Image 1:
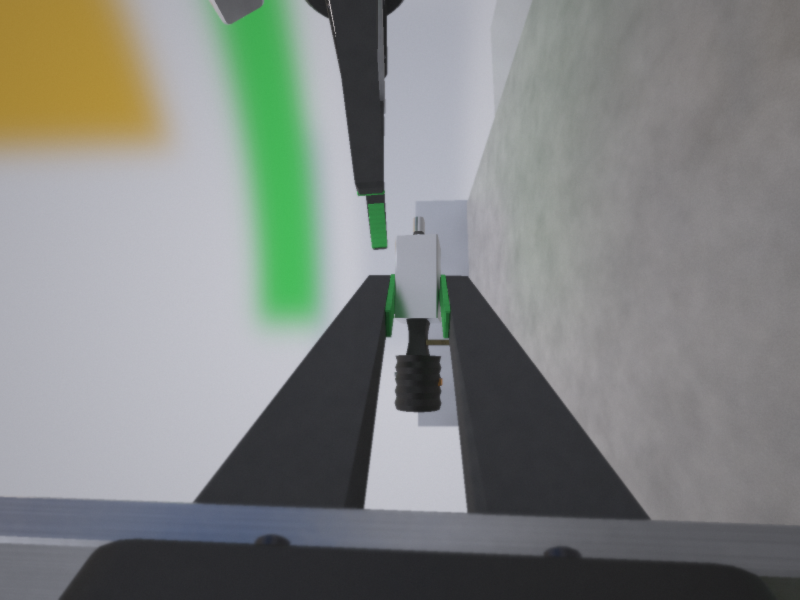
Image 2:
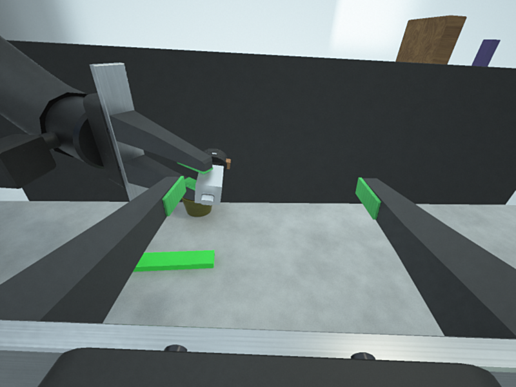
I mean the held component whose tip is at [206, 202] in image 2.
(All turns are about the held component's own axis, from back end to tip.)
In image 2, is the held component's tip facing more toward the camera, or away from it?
Toward
